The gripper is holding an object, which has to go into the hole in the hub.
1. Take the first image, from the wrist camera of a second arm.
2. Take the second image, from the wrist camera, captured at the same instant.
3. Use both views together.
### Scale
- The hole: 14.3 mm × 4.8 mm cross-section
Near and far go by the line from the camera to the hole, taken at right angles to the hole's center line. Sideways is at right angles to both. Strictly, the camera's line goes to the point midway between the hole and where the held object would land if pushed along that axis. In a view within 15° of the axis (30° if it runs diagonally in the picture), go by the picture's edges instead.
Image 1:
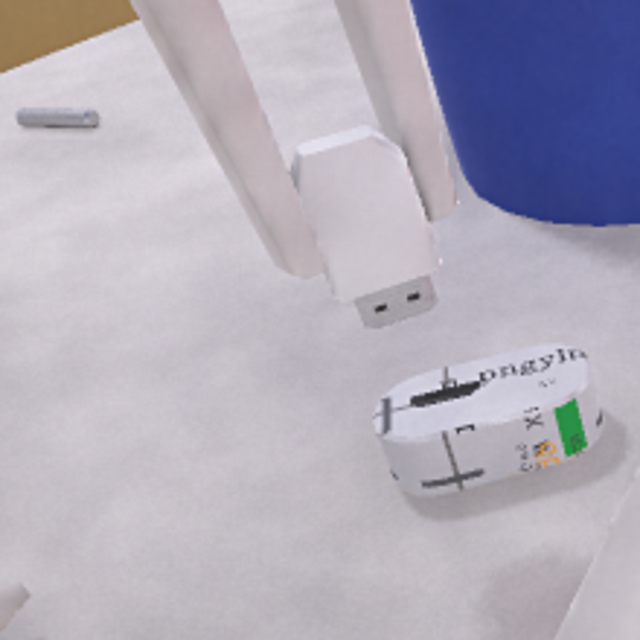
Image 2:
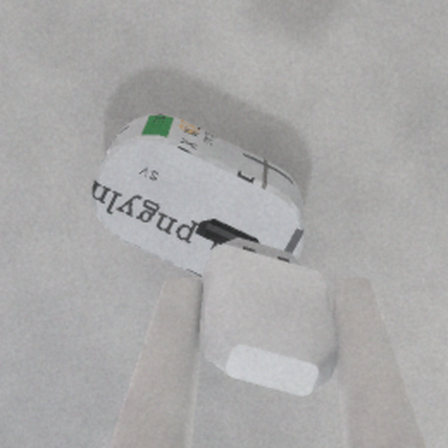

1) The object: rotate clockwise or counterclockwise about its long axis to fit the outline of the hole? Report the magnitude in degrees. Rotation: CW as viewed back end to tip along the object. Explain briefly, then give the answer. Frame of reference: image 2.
Across its tip, its midline runs from (222, 245) to (299, 267)
Matched to the hole, that would run from (225, 239) to (296, 272)
So it's rolled about 9° counterclockwise
Answer: clockwise, 9°

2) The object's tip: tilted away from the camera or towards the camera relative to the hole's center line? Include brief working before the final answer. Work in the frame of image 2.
If it were straight, the object would be seen about 25° from end-on
It's seen about 24° from end-on
Its back end leans 25 - 24 = 1° towards the camera, so its tip points away from the camera
Answer: away

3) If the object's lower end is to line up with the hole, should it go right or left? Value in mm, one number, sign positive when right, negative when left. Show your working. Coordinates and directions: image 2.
Tip at (261, 256), hole at (230, 238)
Gap along the axis ≈ 28.0 mm
Pushed straight in, it lands at (263, 196)
Its miss has a component of 29.2 px right
Scale that way ≈ 4.91 px/mm
Offset = 29.2 / 4.91 = 5.9 mm
Answer: -5.9

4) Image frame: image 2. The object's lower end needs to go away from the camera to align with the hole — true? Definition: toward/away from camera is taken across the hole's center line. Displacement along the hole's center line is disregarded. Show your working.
Image 2: tip at (261, 256), hole at (230, 238)
Image 1: tip at (402, 314), hole at (445, 394)
Let g be the gap along the axis, d the offset away from image 2's camera, and s the offset to the right in image 2
s ≈ 5.9 mm
In image 2 it looks 2.5 mm out along the axis: 0.41 g + 0.91 d - 0.03 s = 2.5
In image 1 it looks 17.2 mm out along the axis: 0.83 g + 0.53 d - 0.15 s = 17.2
Solving: g = 28.0 mm, d = -9.7 mm
Answer: yes

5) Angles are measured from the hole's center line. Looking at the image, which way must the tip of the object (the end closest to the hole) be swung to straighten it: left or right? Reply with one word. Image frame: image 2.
right

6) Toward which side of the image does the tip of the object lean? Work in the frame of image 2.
Left
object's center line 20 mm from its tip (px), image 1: (368, 228)
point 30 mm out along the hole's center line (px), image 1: (407, 275)
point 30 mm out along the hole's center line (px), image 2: (223, 309)
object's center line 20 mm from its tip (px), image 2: (266, 308)
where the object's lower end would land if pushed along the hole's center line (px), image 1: (439, 428)
